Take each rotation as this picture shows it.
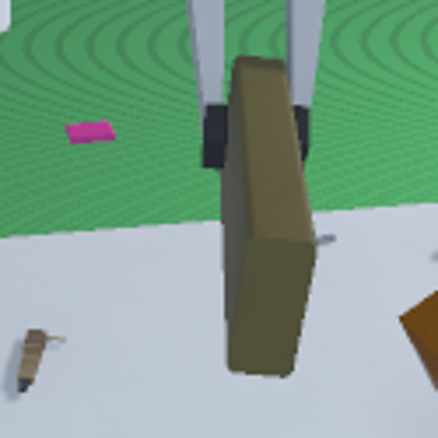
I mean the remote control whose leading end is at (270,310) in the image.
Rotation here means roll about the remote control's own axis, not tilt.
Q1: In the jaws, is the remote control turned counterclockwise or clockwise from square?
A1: Clockwise
